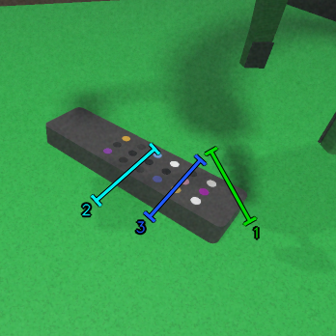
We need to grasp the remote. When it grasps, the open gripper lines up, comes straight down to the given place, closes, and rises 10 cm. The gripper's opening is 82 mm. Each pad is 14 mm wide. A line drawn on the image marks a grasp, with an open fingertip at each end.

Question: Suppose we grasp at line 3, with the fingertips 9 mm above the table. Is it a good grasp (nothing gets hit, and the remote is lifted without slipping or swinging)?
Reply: Yes
